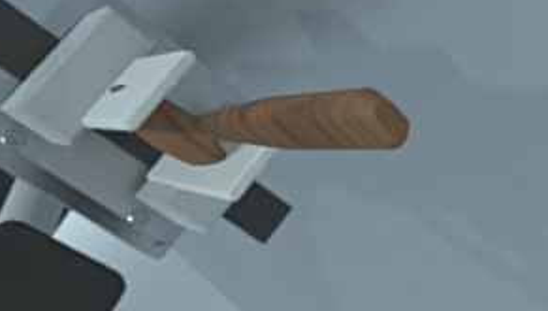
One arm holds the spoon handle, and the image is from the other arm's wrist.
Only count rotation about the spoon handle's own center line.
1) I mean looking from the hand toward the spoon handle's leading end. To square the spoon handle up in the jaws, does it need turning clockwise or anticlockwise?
clockwise
